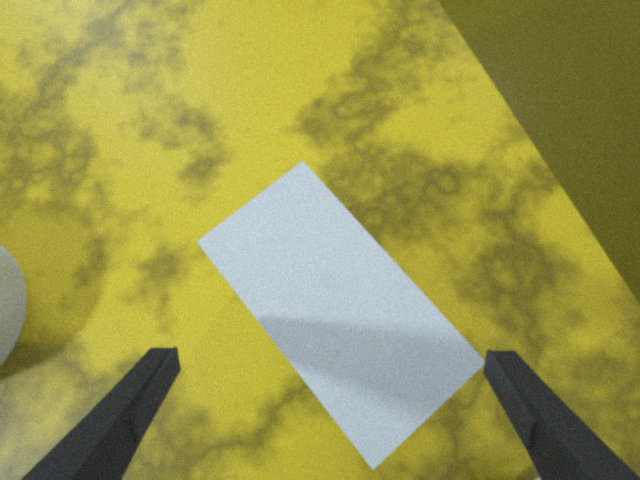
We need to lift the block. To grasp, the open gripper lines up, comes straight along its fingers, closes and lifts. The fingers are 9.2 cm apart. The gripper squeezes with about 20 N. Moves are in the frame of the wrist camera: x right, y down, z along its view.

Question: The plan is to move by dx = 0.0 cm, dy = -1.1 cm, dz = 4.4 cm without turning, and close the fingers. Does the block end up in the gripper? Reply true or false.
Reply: false

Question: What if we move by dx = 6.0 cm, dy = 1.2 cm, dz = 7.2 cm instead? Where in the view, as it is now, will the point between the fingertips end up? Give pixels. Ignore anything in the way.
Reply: (449, 338)

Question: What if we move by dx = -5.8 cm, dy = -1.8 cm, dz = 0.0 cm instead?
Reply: (139, 298)

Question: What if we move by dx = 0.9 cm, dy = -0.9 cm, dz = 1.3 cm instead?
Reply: (357, 319)

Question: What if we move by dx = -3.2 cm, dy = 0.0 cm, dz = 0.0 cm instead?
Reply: (225, 359)

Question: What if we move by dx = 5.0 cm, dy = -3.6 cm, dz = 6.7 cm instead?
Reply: (430, 240)

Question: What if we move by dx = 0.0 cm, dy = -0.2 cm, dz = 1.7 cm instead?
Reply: (329, 338)

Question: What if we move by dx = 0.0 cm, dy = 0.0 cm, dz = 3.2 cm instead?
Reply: (328, 333)

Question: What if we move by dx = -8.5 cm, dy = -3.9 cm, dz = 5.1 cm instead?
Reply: (131, 233)
